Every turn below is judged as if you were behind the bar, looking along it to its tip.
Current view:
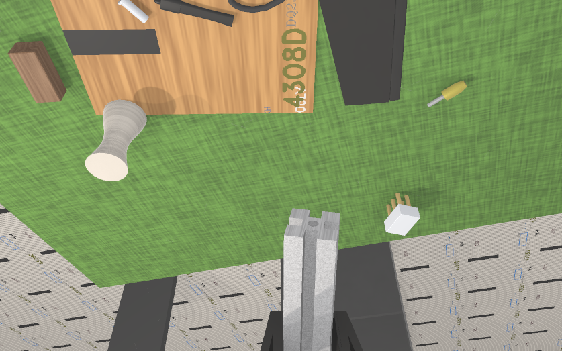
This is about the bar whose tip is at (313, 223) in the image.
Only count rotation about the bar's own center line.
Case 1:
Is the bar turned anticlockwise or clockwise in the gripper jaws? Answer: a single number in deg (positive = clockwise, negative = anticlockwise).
-11
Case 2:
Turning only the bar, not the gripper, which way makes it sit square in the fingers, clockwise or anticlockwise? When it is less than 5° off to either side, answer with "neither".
Clockwise
